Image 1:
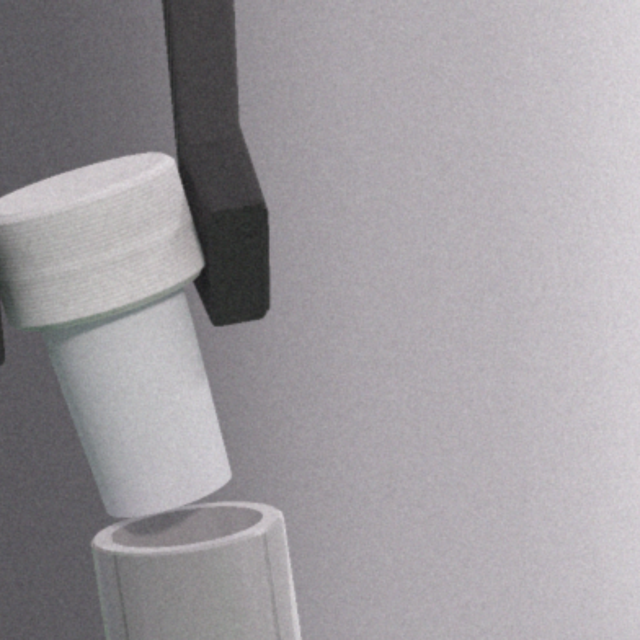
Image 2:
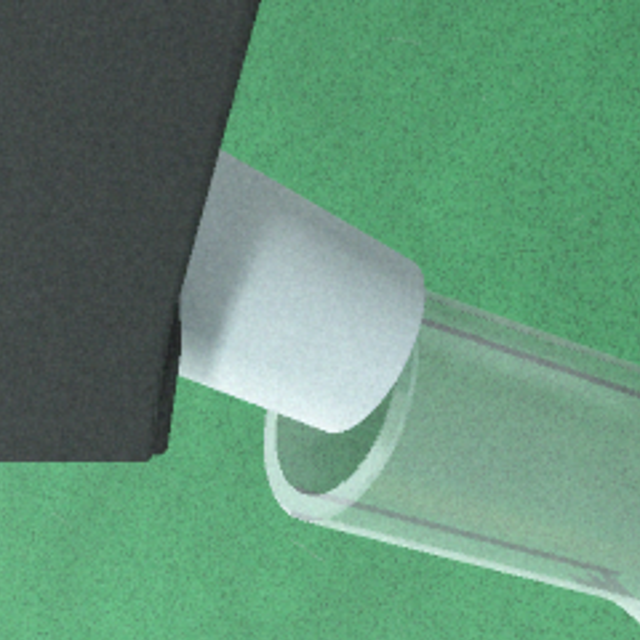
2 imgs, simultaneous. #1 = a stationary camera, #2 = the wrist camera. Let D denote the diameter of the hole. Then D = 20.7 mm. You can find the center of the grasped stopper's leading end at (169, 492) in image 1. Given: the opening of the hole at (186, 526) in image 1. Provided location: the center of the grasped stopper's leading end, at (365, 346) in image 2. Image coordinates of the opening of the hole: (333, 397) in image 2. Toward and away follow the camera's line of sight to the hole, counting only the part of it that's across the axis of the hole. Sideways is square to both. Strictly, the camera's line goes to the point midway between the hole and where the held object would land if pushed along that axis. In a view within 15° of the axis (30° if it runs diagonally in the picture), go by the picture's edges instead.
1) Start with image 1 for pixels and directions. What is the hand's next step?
Swing the grasped stopper's rear end 8° to the right and 2° away from the viewer, pivoting on its leading end. Move the grasped stopper 2 mm to the right and 9 mm toward the viewer. Then guide it straight in.
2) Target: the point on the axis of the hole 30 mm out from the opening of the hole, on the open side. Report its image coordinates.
(153, 307)
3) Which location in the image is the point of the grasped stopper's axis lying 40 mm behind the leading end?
(82, 215)
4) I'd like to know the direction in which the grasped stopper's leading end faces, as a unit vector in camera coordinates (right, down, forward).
[0.30, 0.93, 0.24]
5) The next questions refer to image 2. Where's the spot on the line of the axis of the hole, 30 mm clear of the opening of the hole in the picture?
(80, 321)
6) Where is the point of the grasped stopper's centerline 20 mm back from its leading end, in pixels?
(193, 264)
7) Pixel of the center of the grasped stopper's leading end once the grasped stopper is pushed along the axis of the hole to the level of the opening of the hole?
(389, 354)
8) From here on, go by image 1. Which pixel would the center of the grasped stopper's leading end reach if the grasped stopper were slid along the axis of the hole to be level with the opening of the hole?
(172, 513)
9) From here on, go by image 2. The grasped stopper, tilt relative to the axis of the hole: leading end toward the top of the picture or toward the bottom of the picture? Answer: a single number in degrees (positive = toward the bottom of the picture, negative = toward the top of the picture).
6
